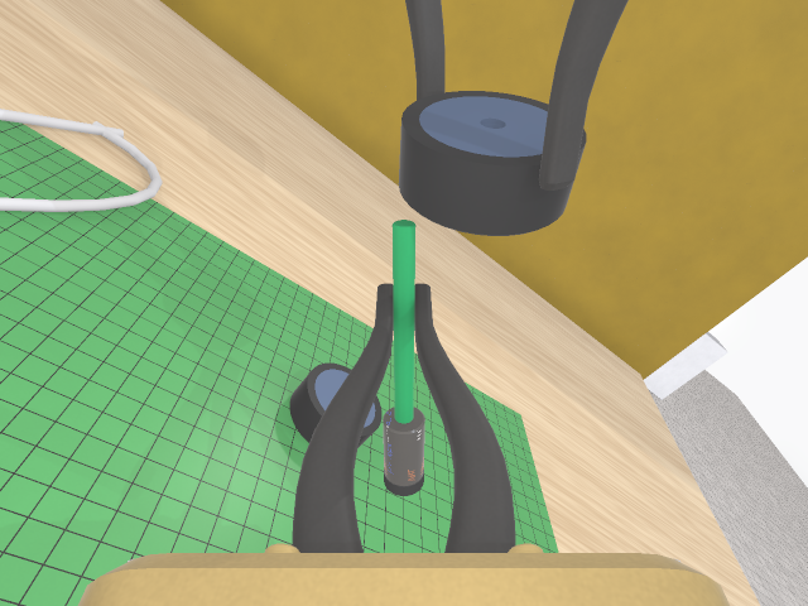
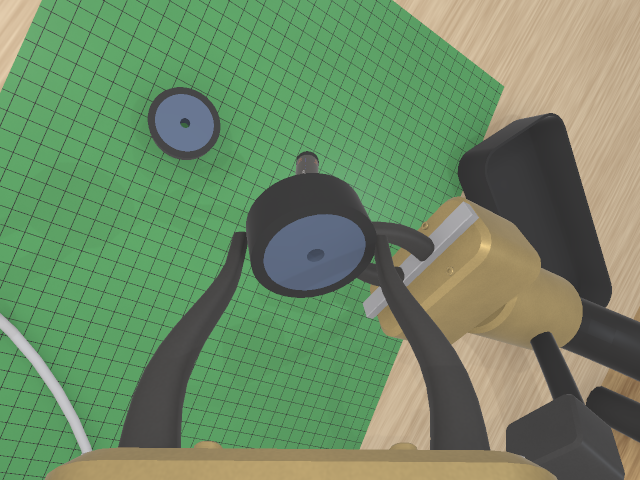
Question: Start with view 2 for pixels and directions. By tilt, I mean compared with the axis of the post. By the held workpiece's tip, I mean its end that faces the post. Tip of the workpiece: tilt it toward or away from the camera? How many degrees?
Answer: Away, 4°
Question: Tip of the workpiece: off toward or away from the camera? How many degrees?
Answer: Toward, 4°
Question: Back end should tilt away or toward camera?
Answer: toward
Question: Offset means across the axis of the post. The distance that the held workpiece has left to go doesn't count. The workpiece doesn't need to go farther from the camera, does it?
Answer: Yes, it does.
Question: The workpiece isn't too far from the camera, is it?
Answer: No, it isn't.
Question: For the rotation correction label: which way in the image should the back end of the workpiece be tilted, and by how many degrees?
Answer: Left, 13°
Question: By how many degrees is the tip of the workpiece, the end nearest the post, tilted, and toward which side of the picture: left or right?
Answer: 13° to the left
